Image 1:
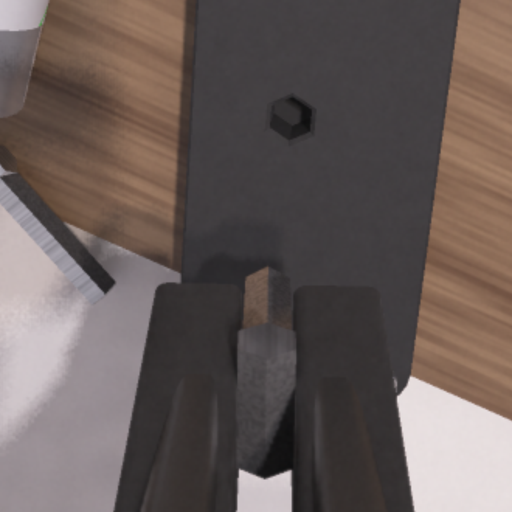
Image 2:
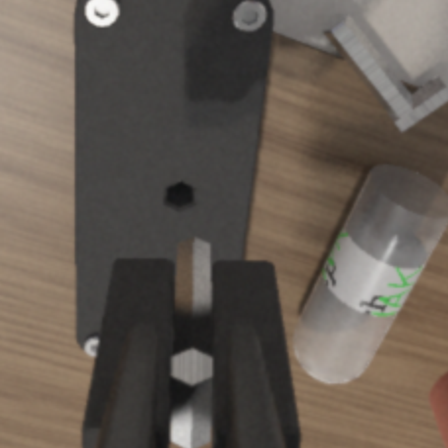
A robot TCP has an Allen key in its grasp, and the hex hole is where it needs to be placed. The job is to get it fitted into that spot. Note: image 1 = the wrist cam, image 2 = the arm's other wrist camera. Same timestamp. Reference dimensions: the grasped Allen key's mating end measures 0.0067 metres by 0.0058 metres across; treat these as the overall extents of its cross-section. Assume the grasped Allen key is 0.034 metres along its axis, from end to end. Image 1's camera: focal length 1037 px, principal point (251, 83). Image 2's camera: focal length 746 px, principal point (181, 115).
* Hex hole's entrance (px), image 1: (290, 120)
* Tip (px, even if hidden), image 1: (267, 288)
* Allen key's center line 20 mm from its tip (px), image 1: (266, 374)
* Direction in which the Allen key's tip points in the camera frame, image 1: [0.02, -0.30, 0.95]
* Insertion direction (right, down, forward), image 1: [0.11, -0.29, 0.95]
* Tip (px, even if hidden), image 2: (193, 249)
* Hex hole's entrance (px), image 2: (180, 196)
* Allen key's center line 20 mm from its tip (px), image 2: (192, 331)
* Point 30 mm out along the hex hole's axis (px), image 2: (190, 286)
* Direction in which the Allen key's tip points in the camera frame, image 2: [0.02, -0.48, 0.88]
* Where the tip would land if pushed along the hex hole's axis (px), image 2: (181, 152)
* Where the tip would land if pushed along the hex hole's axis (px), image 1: (287, 189)

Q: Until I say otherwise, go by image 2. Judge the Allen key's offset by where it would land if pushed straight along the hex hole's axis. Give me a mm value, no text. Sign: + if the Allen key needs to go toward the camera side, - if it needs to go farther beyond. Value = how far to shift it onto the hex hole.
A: -11.7

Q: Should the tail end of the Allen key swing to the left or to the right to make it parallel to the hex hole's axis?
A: Right

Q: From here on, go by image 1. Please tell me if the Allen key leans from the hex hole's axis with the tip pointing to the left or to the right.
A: Left
